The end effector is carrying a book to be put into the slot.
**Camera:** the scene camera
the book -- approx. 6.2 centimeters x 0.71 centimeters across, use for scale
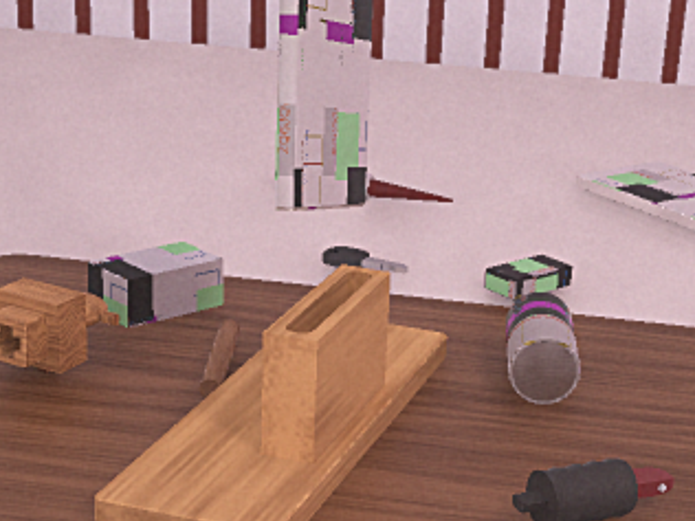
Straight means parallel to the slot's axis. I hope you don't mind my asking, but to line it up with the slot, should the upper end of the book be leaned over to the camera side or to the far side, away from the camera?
Camera side
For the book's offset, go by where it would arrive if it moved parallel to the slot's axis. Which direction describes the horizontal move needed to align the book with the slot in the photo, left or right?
Right
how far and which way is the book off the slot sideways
3.8 mm left
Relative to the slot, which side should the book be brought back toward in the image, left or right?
Right
